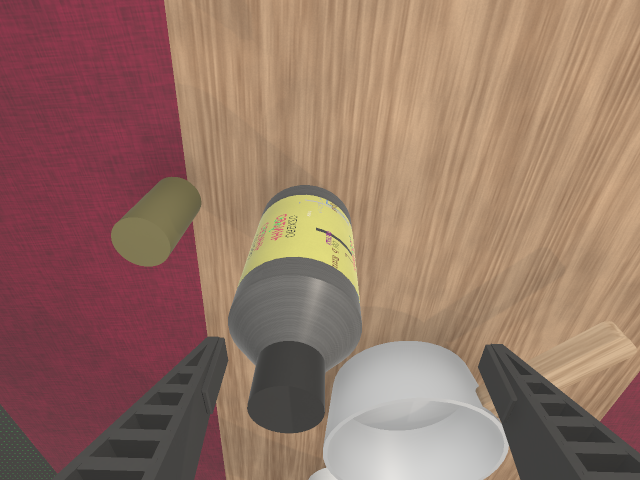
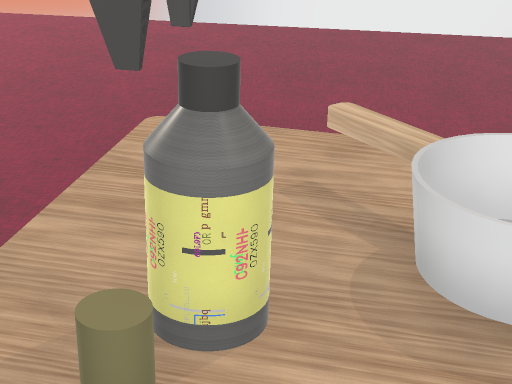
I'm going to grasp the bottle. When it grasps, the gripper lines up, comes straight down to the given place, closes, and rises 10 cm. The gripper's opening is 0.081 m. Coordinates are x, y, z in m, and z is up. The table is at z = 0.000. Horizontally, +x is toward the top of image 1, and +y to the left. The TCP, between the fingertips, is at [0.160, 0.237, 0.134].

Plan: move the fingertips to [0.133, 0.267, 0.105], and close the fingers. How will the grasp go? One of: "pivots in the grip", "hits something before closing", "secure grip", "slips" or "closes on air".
secure grip
